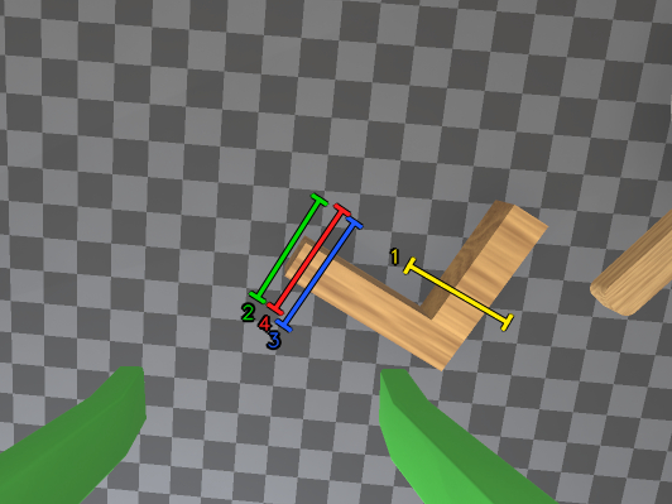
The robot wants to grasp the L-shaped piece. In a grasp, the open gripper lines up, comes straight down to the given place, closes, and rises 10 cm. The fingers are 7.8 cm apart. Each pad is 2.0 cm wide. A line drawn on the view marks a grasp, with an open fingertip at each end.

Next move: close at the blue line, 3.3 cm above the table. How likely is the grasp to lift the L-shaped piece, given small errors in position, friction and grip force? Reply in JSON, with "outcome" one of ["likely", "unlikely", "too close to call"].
{"outcome": "unlikely"}
